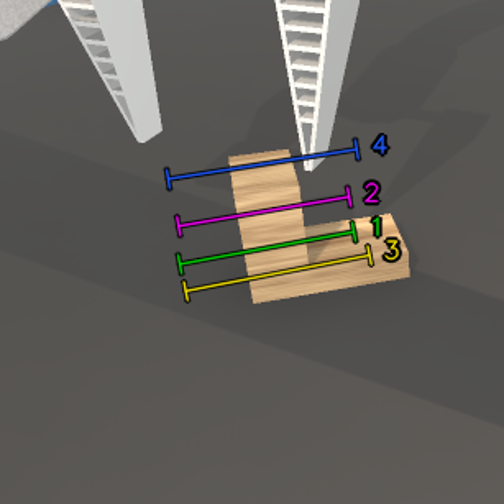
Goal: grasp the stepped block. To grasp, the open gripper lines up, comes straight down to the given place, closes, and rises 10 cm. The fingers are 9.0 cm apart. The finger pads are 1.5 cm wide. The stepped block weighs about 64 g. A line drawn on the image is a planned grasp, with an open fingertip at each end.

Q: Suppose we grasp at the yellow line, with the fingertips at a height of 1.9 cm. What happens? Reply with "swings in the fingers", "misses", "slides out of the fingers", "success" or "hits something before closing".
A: success
